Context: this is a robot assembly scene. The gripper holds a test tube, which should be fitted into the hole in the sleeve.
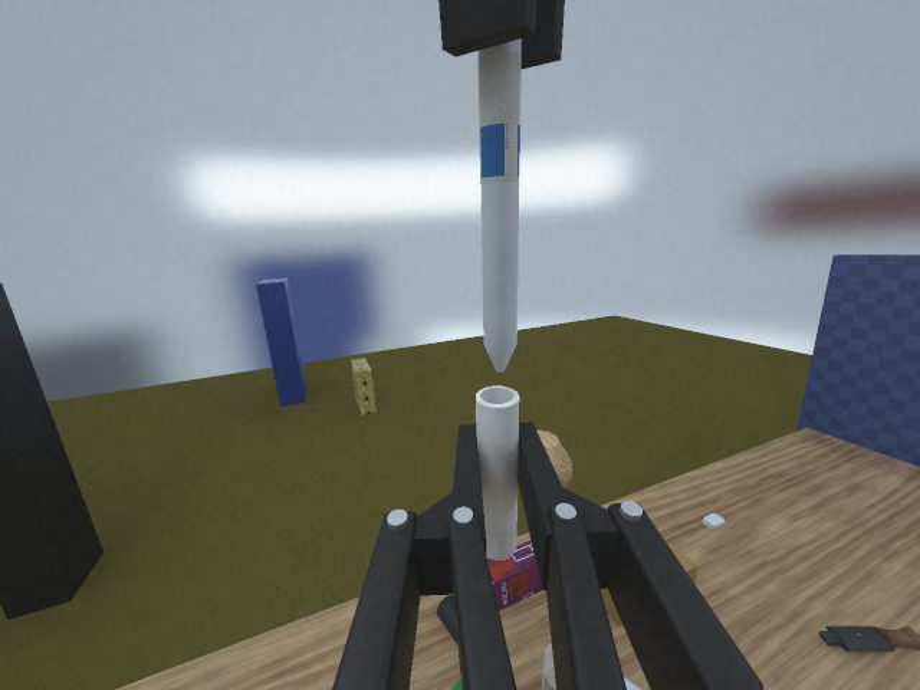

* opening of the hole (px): (497, 395)
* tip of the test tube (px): (500, 370)
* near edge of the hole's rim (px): (497, 404)
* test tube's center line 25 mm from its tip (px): (500, 289)
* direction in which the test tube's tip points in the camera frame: [0.04, 0.93, 0.35]
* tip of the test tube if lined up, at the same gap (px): (497, 373)
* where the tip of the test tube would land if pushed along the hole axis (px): (500, 391)
